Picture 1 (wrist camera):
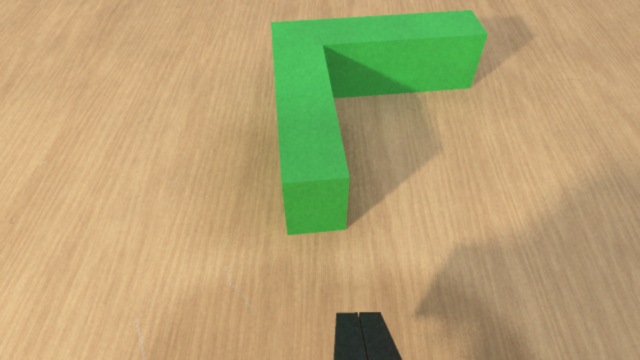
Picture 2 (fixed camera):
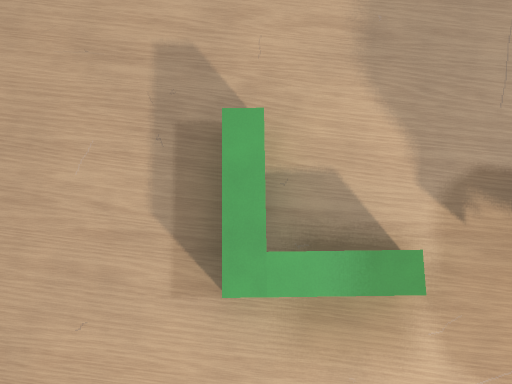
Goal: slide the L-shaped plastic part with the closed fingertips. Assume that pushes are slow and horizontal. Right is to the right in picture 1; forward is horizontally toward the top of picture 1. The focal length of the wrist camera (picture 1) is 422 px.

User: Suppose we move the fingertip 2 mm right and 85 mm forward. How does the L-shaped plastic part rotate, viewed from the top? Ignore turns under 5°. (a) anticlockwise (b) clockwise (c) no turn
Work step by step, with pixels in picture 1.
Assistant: The push goes from [358, 342] to [351, 119].
In picture 1, it goes mostly up.
The center of mass is at [347, 86]. Projected to the push's height, it's at [348, 69].
The push's line passes through the center of mass.
Pushing up, through the center of mass, slides it with almost no turn.
Answer: c

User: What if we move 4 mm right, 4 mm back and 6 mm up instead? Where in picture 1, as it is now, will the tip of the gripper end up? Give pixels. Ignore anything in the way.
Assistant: [379, 349]

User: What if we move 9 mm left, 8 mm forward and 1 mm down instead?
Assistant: [321, 312]
